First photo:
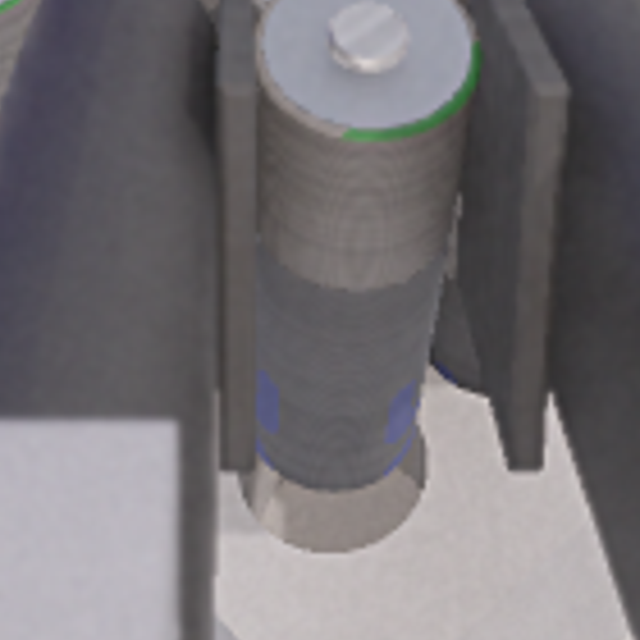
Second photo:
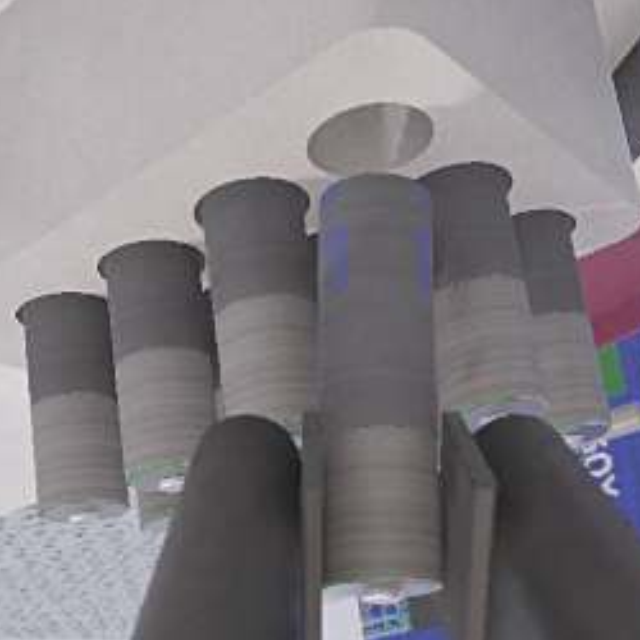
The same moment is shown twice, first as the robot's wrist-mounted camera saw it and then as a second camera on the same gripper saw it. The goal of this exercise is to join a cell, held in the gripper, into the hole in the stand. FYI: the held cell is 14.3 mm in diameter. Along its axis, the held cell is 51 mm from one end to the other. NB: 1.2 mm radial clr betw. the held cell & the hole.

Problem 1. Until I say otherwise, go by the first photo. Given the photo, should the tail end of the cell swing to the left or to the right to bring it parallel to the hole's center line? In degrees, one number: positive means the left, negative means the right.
7.6
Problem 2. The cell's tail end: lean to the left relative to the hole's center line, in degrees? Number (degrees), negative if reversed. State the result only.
-7.6
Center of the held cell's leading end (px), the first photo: (331, 415)
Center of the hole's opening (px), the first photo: (332, 462)
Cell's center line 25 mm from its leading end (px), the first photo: (346, 257)
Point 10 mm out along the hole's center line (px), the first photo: (321, 410)
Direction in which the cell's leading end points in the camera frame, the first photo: [0.00, 0.60, 0.80]
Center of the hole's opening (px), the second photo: (370, 141)
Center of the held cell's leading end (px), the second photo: (374, 200)
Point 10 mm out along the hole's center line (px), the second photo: (381, 211)
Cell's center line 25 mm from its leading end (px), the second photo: (377, 385)
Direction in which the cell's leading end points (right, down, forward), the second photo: [0.00, -0.97, 0.24]
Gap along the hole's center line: 8.0 mm
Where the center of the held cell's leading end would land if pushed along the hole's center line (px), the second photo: (365, 144)
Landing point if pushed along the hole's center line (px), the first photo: (339, 457)
